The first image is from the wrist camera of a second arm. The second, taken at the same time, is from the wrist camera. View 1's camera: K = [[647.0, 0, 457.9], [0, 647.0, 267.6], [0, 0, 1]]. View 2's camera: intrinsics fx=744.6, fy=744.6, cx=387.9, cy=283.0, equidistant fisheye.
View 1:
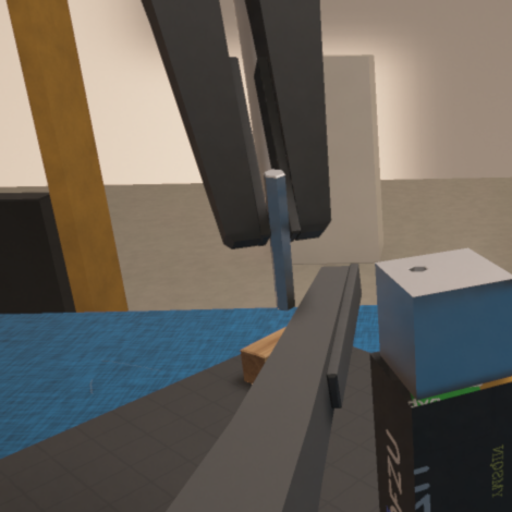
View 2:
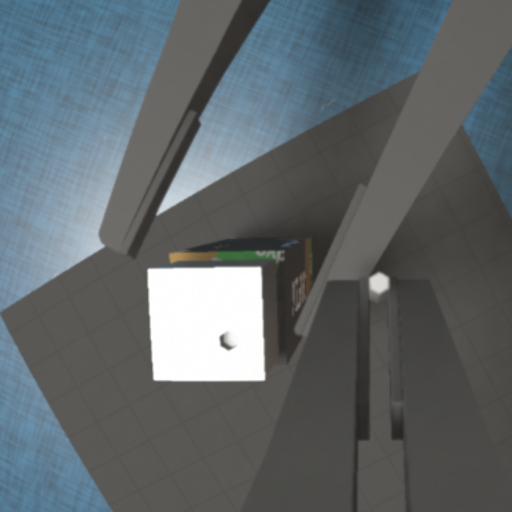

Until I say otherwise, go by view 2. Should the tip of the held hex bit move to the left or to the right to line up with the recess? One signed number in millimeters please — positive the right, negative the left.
-37.8
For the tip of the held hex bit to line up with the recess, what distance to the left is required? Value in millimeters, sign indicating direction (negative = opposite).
+37.8
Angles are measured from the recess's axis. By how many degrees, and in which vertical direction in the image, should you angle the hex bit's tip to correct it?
11° up
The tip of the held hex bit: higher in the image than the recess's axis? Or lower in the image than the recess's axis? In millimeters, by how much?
Higher, 12.0 mm
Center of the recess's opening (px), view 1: (418, 268)
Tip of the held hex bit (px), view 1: (285, 306)
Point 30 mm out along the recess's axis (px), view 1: (414, 158)
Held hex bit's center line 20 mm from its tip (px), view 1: (279, 229)
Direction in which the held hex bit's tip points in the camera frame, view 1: [-0.06, 0.87, 0.50]
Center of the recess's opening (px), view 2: (228, 341)
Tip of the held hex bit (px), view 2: (377, 294)
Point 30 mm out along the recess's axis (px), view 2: (201, 366)
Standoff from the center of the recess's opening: 0.5 mm
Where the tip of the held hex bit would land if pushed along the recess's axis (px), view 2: (377, 294)
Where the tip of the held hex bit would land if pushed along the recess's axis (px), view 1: (286, 308)
